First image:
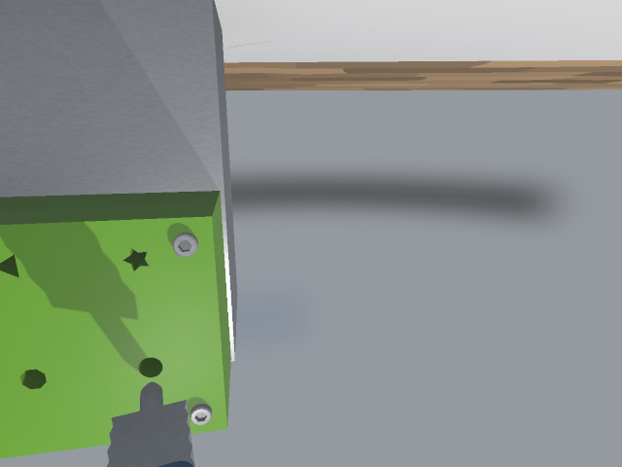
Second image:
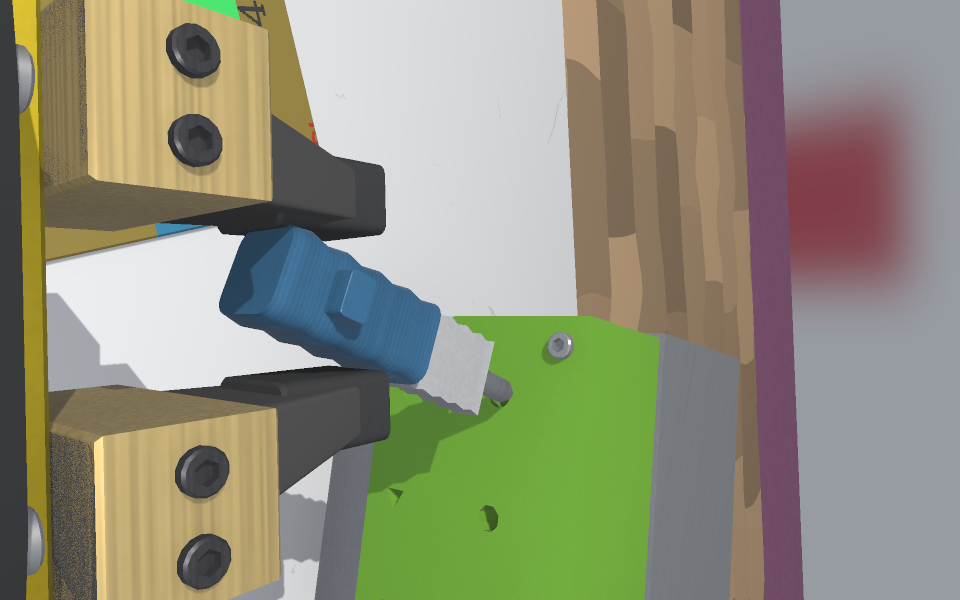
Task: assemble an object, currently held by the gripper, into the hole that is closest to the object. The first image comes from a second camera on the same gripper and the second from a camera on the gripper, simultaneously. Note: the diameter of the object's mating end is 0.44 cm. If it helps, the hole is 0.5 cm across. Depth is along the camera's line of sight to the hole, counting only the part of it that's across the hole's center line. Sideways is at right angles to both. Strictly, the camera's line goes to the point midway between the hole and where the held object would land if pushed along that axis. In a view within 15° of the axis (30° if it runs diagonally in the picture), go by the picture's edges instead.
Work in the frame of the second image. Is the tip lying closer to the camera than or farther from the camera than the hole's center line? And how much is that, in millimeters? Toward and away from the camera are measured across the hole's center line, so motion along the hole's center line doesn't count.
closer, 3 mm
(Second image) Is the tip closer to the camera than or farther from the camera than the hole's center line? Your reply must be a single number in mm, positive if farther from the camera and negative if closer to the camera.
-3
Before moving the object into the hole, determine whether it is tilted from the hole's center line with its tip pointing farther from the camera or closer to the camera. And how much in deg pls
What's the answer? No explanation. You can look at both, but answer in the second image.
farther, 0.2°
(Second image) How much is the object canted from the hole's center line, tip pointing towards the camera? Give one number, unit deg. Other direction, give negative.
-0.2
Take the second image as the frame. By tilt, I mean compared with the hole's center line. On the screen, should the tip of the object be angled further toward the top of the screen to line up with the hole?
Yes
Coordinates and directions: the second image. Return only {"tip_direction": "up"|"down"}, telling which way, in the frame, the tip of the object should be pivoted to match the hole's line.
{"tip_direction": "up"}
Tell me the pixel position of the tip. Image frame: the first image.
(151, 386)
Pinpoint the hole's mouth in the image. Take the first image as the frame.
(150, 367)
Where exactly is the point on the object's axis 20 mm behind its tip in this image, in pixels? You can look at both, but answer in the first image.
(151, 456)
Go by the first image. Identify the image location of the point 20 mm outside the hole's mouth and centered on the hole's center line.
(125, 436)
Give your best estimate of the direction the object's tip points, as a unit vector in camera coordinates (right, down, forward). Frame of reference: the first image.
[-0.38, -0.26, 0.89]
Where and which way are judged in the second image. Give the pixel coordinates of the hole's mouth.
(499, 394)
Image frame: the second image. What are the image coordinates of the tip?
(508, 393)
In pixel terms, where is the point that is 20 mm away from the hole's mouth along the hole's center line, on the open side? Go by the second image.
(429, 386)
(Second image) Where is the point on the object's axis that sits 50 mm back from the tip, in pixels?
(298, 290)
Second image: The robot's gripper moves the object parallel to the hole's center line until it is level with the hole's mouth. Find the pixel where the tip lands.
(514, 394)
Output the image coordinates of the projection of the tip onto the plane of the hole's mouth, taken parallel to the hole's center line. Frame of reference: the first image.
(153, 380)
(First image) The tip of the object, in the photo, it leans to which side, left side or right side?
left
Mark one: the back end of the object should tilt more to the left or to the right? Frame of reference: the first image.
left
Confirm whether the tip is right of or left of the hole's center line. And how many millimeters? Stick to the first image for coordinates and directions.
right, 1 mm
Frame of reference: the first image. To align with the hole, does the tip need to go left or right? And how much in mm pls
left, 1 mm
